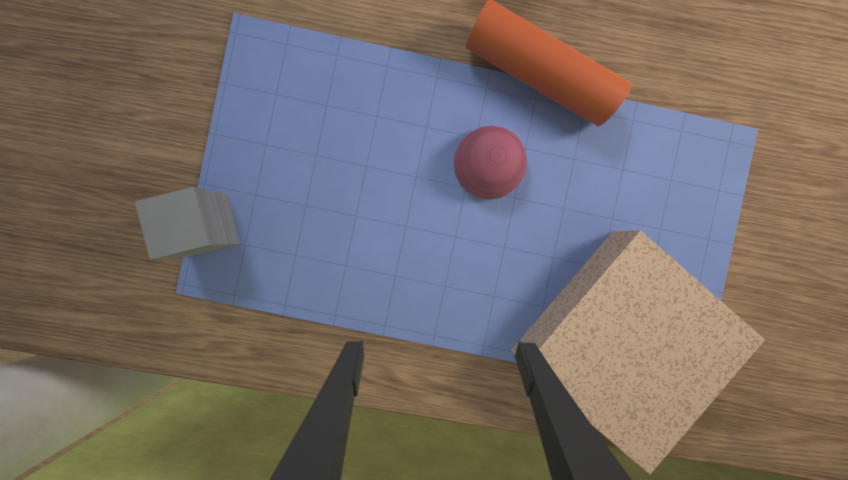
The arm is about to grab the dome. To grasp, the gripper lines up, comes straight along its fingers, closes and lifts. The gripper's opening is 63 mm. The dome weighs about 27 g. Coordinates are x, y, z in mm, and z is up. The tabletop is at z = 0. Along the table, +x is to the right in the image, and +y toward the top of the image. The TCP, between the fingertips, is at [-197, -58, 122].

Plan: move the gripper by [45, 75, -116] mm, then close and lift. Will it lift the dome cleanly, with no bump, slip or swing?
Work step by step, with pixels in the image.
Open fingertips: [447, 198] and [529, 199]
Their height above the table: 6 mm
Way in: clear.
The fingers overlap it by 3 mm from their tips.
They only catch its edge, so the first finger pushes it aside.
Answer: No

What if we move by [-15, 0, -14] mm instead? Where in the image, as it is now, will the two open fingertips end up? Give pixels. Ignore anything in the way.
[336, 337] and [475, 338]

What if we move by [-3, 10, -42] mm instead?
[370, 303] and [487, 304]
